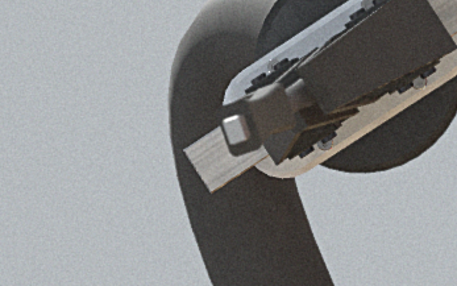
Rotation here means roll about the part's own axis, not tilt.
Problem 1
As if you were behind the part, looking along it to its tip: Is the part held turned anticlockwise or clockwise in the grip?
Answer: Anticlockwise
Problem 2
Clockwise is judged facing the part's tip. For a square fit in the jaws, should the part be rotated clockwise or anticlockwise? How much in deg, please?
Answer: 14.2° anticlockwise
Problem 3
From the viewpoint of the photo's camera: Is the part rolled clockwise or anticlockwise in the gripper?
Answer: Clockwise
